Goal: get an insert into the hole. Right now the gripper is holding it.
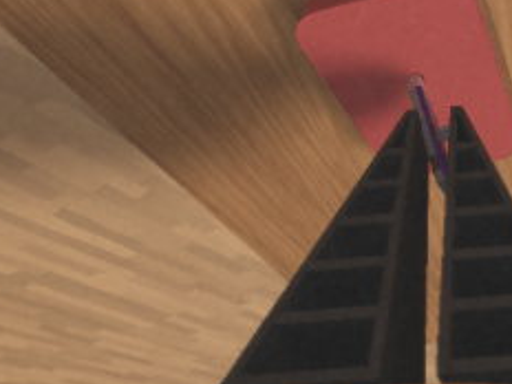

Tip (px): (414, 80)
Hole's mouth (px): (416, 80)
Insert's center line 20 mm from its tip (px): (431, 133)
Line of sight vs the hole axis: 42 degrees
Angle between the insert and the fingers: 16 degrees
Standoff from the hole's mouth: 1.6 mm
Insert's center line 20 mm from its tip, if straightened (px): (409, 132)
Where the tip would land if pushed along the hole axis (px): (414, 76)
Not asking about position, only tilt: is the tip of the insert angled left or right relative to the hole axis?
Left
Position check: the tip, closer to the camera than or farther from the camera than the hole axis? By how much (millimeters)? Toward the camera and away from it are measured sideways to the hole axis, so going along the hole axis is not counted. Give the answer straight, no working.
1.2 mm closer
